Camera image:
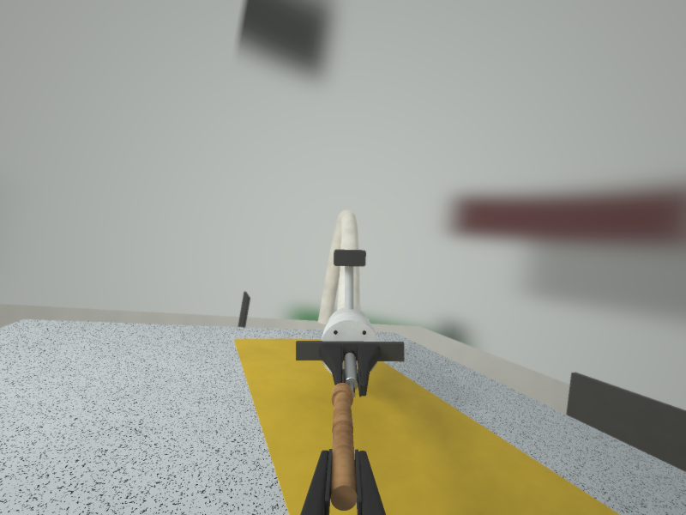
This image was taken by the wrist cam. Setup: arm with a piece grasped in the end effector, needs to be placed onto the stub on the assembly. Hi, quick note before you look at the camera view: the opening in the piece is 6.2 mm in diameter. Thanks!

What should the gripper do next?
Tilt the piece's tail end 3° nearer to the camera, pivoting on its leading end. Move the piece 8 mm to the right and 8 mm further from the camera. Then guide it straight on.
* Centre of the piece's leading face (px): (342, 392)
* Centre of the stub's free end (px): (351, 394)
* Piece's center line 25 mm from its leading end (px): (342, 414)
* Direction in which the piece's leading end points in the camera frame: [-0.01, -0.06, 1.00]
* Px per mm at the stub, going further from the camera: 1.2
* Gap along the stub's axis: 12 mm
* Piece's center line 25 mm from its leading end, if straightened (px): (341, 412)
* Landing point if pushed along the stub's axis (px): (342, 384)
